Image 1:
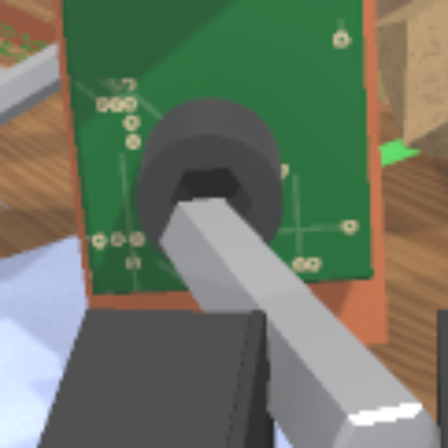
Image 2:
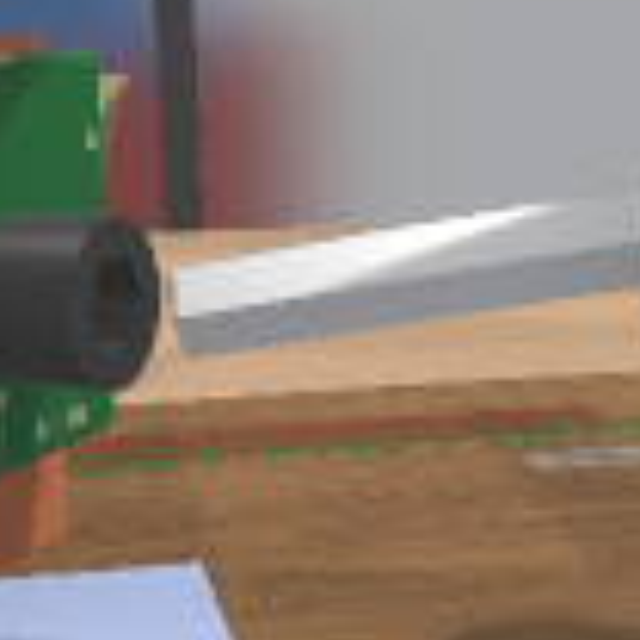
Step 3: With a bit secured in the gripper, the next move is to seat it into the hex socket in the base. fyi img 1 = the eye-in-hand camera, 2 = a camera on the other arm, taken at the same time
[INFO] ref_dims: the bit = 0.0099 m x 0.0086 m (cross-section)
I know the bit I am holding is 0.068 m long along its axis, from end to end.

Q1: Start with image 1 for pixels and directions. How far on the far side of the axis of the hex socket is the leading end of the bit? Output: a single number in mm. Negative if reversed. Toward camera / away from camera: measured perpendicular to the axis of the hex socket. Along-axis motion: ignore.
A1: 0
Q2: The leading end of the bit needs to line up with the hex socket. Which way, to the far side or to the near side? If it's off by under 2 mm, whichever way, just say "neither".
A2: neither
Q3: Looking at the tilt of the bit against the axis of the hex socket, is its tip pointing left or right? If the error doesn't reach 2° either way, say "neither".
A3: Left
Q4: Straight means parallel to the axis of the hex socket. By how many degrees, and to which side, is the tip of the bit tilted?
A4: 11° to the left
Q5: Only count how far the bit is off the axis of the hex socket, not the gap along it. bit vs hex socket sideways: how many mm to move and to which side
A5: 1 mm, right
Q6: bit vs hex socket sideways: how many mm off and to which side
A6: 1 mm, left
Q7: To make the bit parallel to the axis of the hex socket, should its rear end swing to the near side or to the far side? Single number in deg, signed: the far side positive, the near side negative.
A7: 12
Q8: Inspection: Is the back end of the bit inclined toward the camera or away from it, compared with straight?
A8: The back end is inclined 12° toward the camera.
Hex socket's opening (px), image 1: (209, 204)
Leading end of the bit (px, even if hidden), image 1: (202, 236)
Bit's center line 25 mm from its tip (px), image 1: (249, 297)
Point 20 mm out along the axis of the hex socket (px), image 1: (207, 281)
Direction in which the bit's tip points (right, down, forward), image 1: [-0.34, -0.03, 0.94]
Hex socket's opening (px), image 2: (117, 304)
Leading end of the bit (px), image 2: (184, 312)
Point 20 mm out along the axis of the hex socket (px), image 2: (301, 313)
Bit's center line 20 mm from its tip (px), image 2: (386, 276)
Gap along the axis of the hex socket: 8 mm
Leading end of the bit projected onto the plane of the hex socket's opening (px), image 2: (113, 308)
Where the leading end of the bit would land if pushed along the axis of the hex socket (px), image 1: (203, 207)
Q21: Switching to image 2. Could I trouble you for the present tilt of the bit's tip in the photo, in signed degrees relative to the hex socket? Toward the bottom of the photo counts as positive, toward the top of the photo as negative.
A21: +12°
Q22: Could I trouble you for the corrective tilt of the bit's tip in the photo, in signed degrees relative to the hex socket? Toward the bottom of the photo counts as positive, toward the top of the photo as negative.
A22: -12°
